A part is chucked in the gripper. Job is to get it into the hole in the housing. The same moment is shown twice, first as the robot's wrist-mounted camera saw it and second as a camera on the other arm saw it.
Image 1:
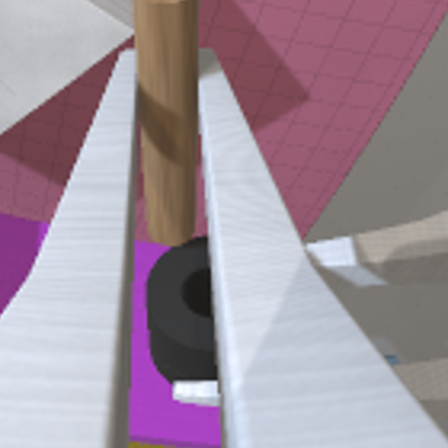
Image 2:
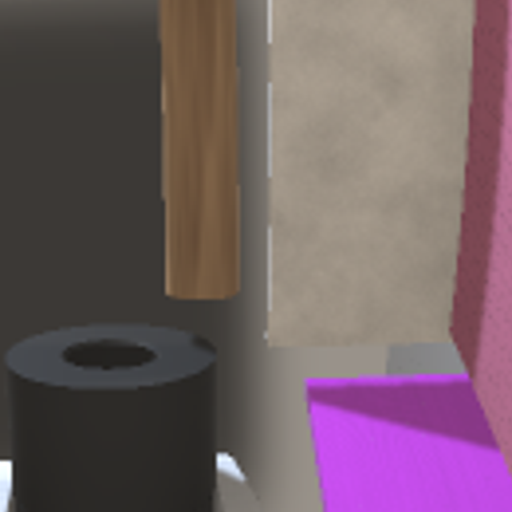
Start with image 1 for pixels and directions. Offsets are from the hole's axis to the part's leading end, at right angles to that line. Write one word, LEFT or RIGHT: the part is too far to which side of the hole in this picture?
LEFT
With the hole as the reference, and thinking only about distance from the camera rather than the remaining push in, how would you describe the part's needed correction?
Closer to the camera
